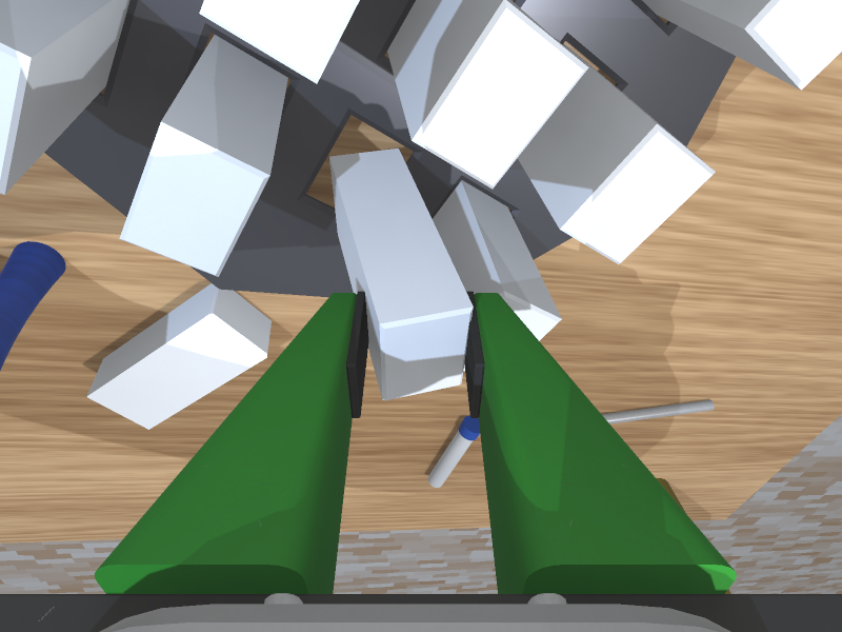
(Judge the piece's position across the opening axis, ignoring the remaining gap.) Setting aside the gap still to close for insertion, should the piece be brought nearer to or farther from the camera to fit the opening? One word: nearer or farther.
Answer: nearer
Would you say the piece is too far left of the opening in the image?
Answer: No
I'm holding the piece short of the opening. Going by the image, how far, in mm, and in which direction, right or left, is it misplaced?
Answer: 1.9 mm, right
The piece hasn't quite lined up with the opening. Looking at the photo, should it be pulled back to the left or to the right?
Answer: It should be pulled back to the left.
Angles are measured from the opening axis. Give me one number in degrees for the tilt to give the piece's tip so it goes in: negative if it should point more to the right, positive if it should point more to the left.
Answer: -8.3°
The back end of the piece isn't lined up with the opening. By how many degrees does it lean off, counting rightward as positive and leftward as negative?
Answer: +8.3°
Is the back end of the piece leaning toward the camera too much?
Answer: No
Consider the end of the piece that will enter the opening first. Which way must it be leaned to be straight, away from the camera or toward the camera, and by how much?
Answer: Away from the camera, 6.1°
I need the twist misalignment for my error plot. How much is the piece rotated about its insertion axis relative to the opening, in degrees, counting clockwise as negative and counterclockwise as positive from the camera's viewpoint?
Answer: 33.4°
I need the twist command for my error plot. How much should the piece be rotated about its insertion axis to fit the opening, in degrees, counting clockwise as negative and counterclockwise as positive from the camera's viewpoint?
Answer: -33.4°
